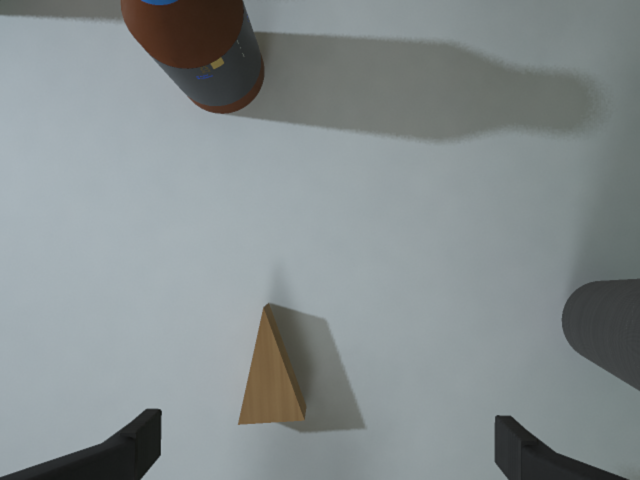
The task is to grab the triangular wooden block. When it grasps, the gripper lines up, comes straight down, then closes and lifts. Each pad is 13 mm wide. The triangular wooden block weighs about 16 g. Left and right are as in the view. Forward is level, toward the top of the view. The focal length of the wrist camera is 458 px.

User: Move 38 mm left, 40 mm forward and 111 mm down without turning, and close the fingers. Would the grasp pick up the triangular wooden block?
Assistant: No

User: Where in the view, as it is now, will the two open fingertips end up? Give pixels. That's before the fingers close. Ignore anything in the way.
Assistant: (168, 284) and (356, 287)
